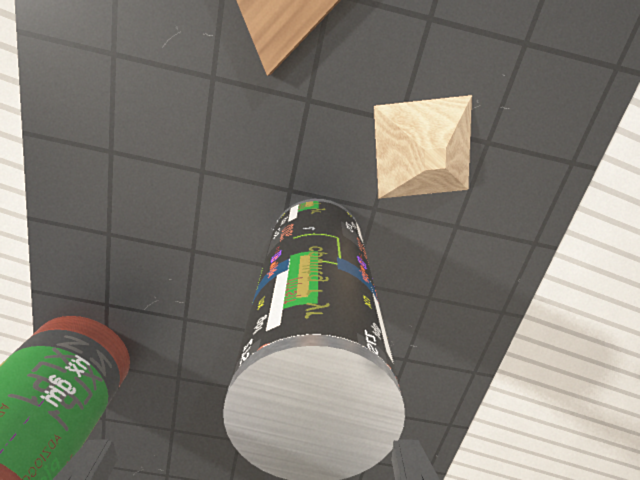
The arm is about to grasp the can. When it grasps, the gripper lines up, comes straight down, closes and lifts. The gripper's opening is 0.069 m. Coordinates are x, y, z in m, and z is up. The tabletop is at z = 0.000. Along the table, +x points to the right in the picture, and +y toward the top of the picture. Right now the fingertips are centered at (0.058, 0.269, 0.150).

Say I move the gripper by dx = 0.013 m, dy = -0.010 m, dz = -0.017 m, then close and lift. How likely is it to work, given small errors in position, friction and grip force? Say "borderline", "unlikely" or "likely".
borderline

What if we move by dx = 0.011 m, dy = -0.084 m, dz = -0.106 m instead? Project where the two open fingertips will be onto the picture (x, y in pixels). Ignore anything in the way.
(248, 395) and (369, 395)
